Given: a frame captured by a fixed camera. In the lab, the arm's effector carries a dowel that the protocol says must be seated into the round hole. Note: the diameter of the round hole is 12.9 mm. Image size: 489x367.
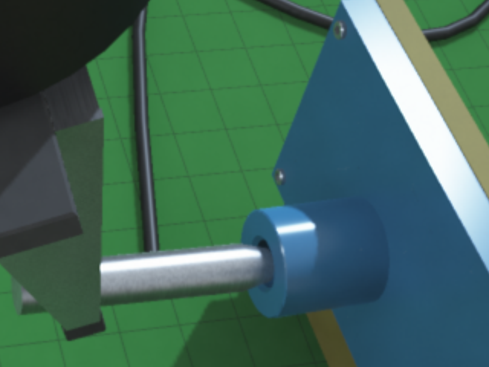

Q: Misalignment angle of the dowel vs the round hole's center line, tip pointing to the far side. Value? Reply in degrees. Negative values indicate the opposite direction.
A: 0

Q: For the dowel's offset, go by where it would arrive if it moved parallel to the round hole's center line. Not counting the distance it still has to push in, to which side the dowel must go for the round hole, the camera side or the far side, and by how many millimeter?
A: To the far side, 4.1 mm.

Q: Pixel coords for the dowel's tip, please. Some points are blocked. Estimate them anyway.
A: [267, 265]

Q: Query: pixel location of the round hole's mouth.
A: [261, 264]

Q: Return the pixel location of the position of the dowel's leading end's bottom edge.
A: [268, 281]

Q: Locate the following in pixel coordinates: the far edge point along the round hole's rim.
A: [252, 265]

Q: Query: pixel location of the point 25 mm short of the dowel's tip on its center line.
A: [176, 274]

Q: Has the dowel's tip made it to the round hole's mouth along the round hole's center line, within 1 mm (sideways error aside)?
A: Yes

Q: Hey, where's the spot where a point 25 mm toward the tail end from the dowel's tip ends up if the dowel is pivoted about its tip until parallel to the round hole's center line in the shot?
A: [176, 278]

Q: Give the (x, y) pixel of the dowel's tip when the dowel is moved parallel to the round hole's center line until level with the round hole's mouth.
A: [268, 264]

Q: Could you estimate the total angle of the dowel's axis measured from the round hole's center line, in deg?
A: 3 degrees
